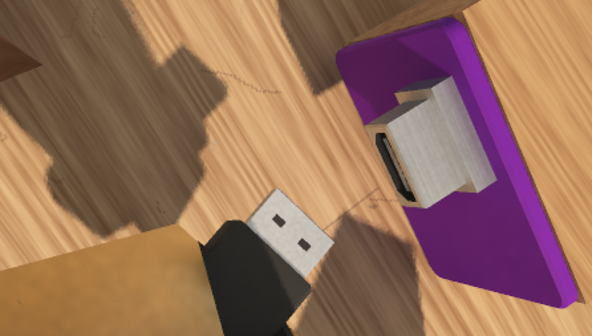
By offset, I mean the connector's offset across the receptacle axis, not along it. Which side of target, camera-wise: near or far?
Near.
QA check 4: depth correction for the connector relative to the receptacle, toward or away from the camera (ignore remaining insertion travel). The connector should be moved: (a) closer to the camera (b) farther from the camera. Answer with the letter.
b
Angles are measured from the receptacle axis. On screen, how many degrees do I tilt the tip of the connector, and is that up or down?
18°, down
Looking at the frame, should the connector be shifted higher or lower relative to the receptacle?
Lower
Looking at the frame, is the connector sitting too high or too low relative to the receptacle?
Too high
